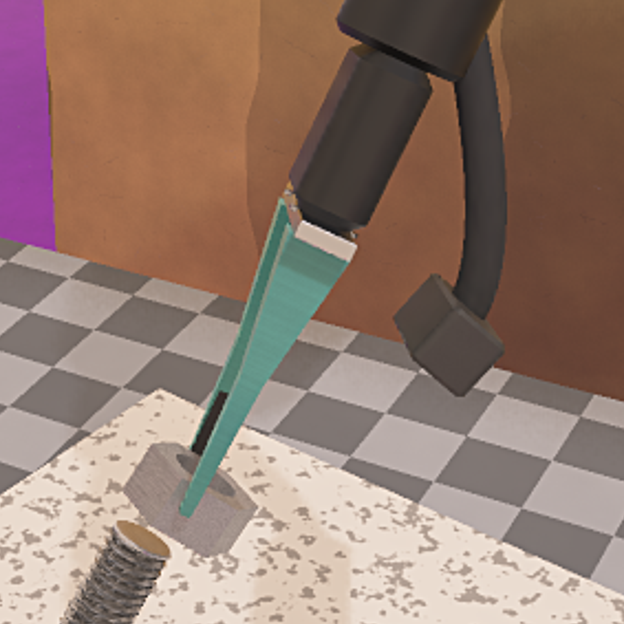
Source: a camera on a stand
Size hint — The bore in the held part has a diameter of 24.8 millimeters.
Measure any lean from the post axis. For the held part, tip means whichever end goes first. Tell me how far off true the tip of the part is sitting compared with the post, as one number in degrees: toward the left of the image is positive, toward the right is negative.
4°
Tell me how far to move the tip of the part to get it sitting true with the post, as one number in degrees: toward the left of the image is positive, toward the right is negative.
-4°
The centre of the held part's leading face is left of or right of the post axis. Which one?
Right
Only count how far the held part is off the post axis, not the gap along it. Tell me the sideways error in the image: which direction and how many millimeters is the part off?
Right, 7 mm
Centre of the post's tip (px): (143, 537)
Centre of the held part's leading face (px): (174, 522)
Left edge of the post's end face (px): (116, 521)
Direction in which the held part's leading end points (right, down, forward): [-0.52, 0.84, 0.16]
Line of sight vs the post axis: 72°
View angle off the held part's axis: 74°
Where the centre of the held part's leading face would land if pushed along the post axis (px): (160, 546)
